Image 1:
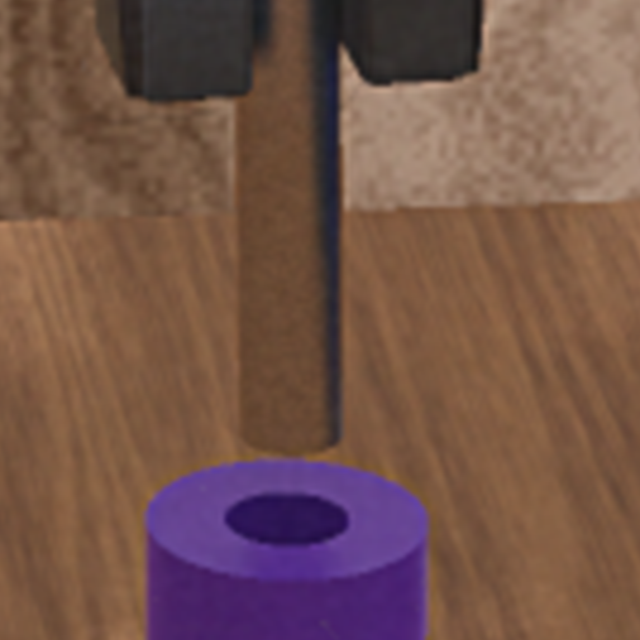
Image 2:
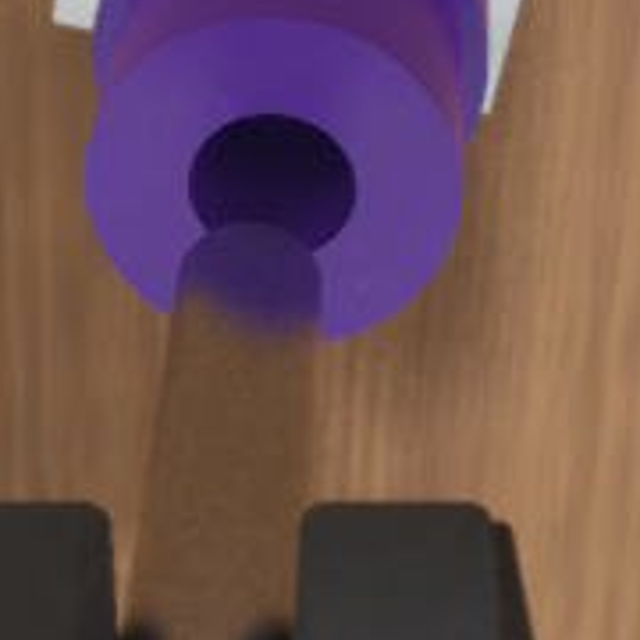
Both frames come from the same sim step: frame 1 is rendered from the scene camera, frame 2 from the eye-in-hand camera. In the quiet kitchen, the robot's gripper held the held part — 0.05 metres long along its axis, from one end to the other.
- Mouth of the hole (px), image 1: [287, 519]
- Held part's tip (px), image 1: [291, 432]
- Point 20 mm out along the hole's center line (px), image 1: [289, 306]
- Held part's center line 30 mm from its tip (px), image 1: [288, 111]
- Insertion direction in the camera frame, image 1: [-0.05, 0.84, 0.55]
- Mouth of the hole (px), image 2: [272, 187]
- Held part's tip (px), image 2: [249, 285]
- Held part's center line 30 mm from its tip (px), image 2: [218, 575]
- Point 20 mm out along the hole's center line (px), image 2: [248, 358]
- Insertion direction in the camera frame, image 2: [0.02, -0.46, 0.89]
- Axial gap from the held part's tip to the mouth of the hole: 7 mm
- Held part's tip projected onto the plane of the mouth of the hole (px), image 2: [257, 232]
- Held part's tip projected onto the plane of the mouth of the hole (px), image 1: [291, 502]
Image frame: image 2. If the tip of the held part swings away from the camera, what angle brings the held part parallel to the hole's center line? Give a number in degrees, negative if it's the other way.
-2
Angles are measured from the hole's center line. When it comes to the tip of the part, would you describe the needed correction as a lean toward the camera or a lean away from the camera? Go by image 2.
Toward
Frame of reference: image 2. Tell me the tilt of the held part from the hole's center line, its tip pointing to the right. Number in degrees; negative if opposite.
-1
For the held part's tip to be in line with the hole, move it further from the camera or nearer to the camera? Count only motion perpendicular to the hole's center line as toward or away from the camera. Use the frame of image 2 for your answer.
Nearer
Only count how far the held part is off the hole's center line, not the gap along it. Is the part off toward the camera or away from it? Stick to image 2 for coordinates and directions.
away
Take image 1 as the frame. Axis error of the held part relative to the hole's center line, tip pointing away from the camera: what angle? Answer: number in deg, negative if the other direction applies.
2
